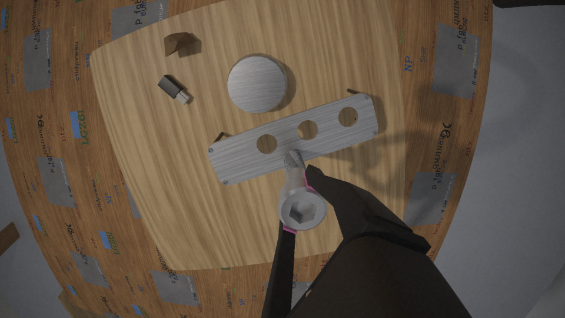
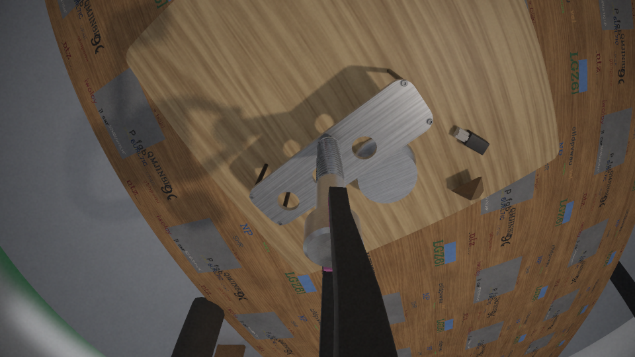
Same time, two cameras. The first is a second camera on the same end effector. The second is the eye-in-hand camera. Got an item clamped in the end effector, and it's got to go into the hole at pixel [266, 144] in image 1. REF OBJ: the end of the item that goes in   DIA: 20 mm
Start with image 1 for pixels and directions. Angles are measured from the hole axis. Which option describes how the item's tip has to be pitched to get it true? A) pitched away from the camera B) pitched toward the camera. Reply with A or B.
B
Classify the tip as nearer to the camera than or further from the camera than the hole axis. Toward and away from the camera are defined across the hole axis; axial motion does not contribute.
further
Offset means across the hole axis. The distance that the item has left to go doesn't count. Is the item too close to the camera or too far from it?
Too far
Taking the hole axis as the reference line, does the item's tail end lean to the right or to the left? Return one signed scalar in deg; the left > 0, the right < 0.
+1
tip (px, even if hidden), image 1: (293, 159)
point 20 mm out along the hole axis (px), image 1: (266, 150)
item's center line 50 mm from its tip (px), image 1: (296, 176)
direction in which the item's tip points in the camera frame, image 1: [-0.01, -0.28, 0.96]
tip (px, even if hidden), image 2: (328, 146)
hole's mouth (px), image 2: (364, 148)
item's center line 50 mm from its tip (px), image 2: (330, 181)
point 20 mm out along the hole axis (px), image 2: (366, 158)
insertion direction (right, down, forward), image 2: [0.05, -0.50, 0.87]
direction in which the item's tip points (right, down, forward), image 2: [0.01, -0.56, 0.83]
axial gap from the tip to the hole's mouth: 8 mm
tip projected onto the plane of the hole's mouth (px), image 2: (328, 143)
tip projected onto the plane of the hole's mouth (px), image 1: (292, 156)
